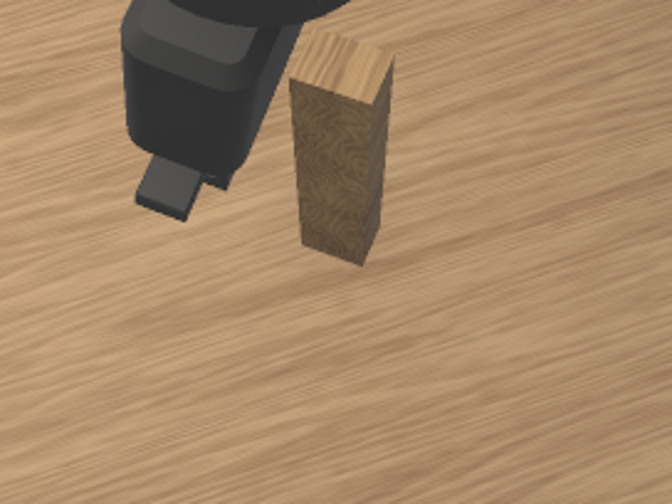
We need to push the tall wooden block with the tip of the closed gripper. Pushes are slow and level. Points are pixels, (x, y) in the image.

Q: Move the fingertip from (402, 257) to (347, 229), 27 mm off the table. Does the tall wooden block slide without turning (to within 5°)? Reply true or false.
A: false
